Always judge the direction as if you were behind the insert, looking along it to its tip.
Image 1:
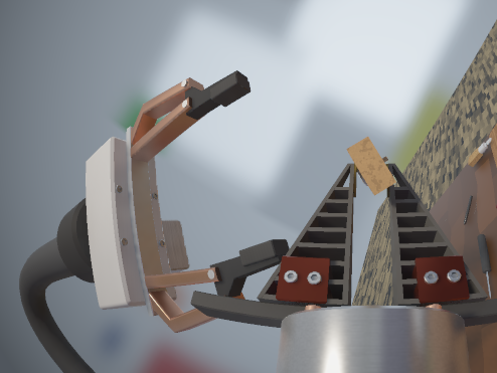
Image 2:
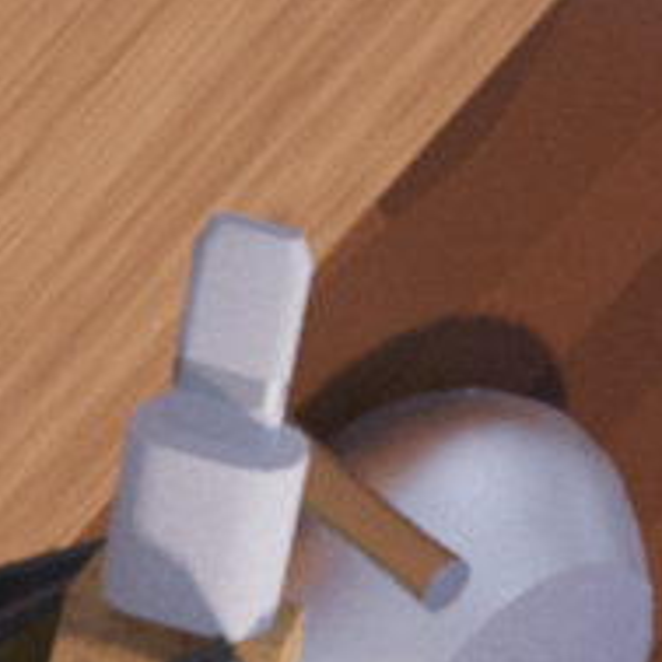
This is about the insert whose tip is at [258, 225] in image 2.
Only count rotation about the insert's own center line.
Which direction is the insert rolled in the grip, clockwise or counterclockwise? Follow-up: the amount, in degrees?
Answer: counterclockwise, 31°
